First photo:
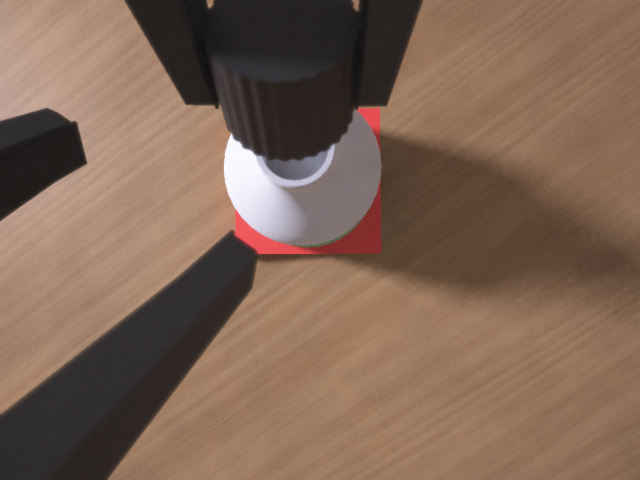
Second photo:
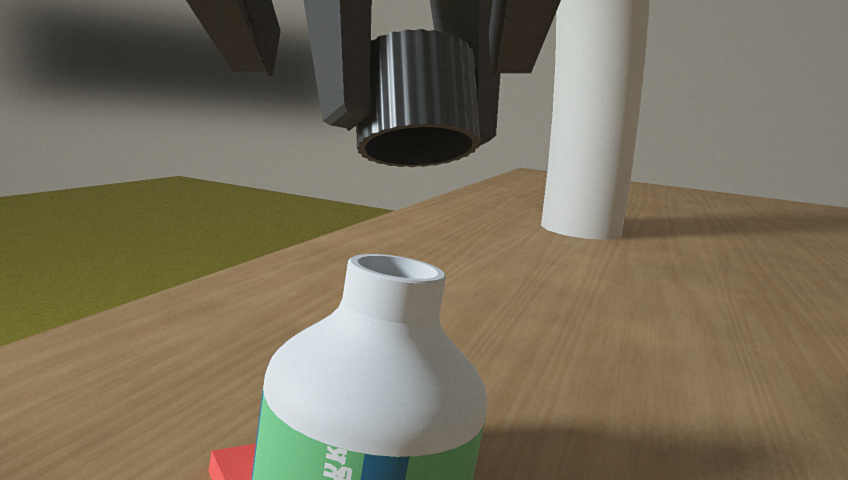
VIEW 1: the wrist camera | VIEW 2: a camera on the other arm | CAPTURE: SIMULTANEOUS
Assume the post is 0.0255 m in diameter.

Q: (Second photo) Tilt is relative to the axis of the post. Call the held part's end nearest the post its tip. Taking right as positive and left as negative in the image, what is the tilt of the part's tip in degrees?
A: 12°

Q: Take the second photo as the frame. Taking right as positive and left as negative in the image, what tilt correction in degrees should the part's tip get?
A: -12°

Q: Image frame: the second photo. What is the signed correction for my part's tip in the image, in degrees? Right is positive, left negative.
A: -12°

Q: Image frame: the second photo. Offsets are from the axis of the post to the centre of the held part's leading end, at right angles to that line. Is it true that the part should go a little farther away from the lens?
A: No

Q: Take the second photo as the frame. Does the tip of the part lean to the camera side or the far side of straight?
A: It leans to the camera side, by 22°.

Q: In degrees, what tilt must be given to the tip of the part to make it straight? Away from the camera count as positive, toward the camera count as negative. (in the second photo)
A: +22°
